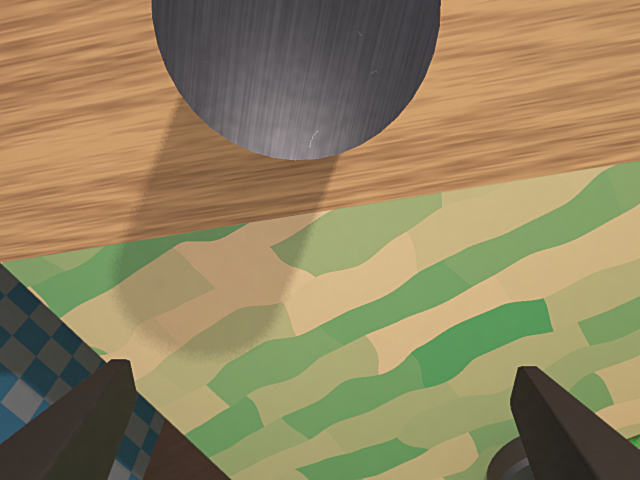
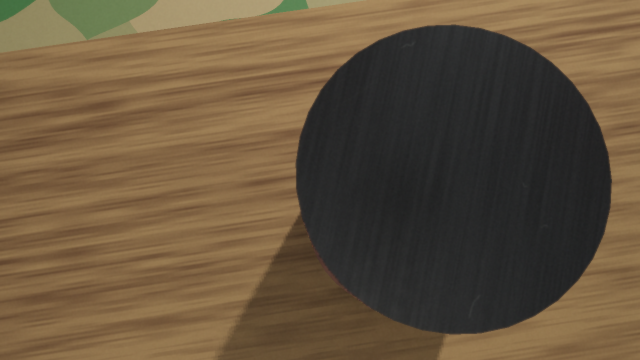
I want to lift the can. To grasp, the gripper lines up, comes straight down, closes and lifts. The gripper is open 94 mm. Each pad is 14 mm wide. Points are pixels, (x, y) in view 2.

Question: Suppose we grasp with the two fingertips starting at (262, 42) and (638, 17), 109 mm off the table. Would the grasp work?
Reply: No
